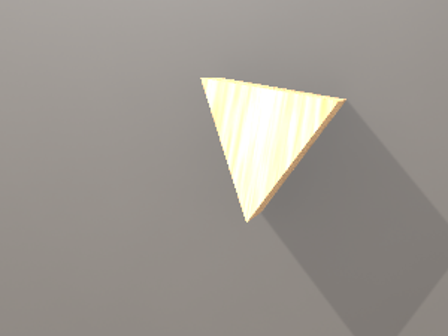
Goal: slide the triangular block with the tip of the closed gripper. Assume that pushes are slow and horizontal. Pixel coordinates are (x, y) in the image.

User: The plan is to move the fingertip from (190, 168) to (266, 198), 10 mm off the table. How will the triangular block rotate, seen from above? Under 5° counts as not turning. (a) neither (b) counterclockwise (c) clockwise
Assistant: b
